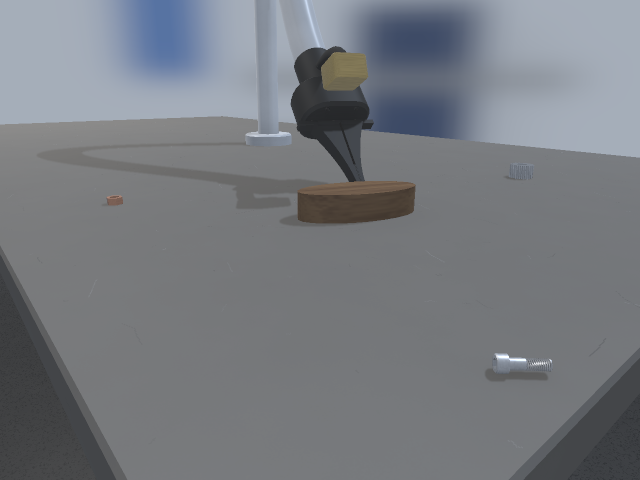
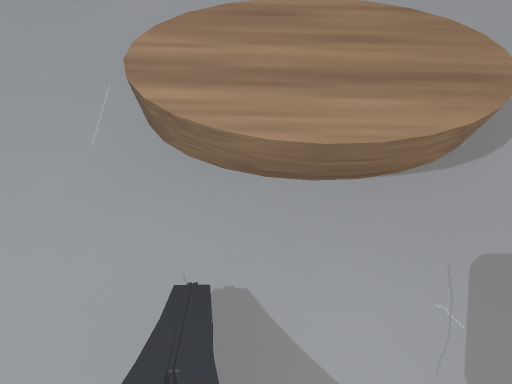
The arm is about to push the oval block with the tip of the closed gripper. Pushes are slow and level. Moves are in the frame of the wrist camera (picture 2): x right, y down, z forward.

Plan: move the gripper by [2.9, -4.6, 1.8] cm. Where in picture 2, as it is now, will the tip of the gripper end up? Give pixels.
[298, 134]

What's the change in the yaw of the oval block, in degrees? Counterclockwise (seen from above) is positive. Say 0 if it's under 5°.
0
